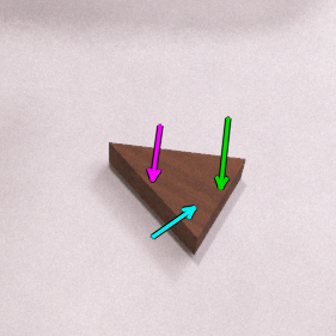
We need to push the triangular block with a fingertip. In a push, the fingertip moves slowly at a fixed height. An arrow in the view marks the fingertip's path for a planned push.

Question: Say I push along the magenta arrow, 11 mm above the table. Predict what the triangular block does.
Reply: It slides, and turns counterclockwise by about 30° (seen from above).
